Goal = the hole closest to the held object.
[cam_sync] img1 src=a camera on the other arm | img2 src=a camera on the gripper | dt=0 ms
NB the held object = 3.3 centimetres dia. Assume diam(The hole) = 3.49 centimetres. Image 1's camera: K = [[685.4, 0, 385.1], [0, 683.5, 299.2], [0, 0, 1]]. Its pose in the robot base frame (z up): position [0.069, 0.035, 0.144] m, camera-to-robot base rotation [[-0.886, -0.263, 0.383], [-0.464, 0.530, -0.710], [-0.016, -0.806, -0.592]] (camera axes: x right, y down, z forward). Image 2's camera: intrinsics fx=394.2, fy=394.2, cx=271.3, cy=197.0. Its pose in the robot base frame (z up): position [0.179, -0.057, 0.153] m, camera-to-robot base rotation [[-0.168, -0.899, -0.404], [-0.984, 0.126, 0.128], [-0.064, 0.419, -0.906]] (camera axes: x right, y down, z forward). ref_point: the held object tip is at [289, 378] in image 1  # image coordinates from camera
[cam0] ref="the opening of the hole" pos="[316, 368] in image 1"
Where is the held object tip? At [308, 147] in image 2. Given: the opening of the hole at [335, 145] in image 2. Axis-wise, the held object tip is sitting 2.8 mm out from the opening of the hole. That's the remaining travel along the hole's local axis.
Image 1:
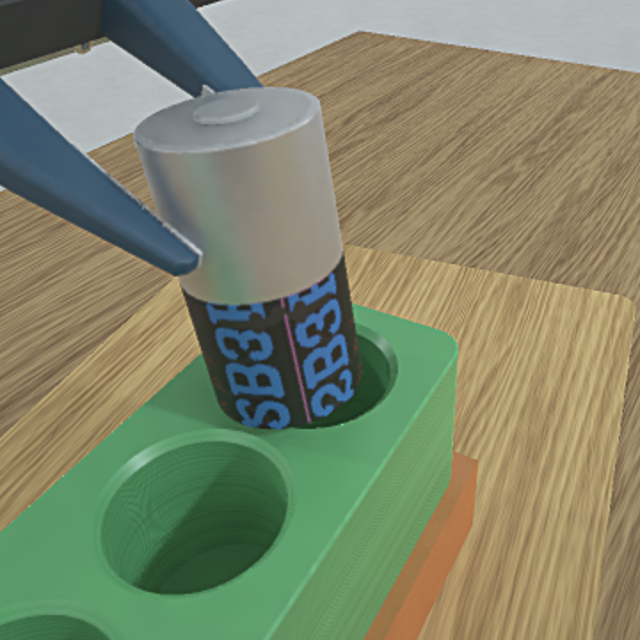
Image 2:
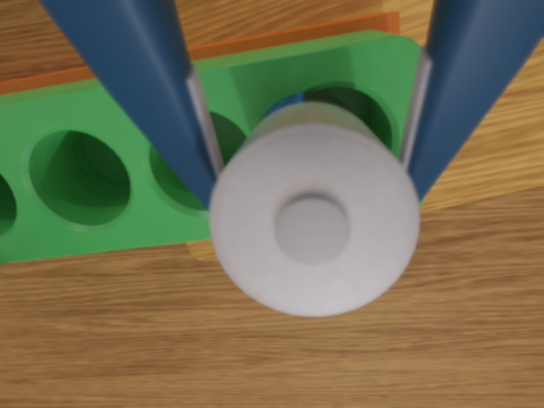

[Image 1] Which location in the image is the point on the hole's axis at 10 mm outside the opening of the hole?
[312, 335]

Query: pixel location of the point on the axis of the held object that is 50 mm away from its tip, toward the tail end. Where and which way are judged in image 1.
[241, 172]

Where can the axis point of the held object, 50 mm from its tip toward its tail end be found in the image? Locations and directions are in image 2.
[310, 204]

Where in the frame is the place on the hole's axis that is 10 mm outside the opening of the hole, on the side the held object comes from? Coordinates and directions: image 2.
[338, 156]

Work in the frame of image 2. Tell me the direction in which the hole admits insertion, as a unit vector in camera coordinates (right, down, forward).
[0.06, -0.42, 0.91]

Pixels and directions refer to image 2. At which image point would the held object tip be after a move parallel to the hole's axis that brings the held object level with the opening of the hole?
[308, 144]

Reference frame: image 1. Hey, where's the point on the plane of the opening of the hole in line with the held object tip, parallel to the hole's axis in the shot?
[291, 387]

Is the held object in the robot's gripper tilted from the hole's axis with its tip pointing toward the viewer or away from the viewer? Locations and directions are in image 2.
away

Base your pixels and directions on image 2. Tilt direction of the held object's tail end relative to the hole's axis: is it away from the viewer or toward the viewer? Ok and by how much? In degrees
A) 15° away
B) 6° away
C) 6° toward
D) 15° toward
C

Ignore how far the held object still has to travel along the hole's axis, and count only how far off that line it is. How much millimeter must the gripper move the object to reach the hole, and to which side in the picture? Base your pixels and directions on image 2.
8.1 mm to the right

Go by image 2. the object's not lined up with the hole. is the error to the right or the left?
to the left

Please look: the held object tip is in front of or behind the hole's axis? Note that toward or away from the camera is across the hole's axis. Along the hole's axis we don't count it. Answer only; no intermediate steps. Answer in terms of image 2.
in front

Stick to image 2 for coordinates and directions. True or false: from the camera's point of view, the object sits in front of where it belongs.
True

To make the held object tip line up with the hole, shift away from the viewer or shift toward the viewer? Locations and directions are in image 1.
away

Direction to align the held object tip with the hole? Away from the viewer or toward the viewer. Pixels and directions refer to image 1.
away

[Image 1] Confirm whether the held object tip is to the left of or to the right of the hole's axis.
left
